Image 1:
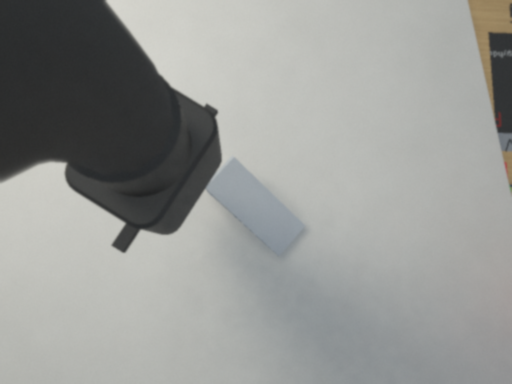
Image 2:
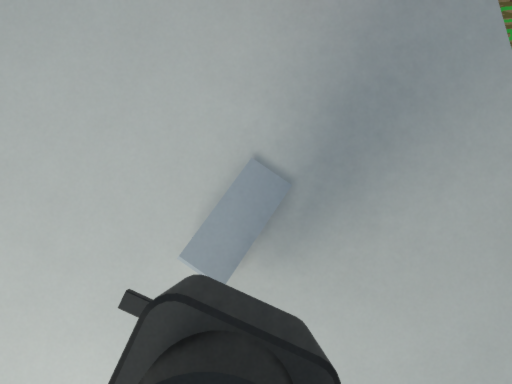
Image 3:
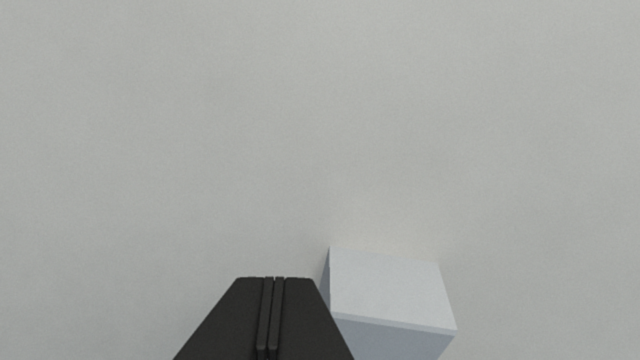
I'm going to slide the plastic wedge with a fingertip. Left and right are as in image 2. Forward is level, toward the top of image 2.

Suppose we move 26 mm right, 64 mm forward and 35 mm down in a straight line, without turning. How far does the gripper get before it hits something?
About 25 mm
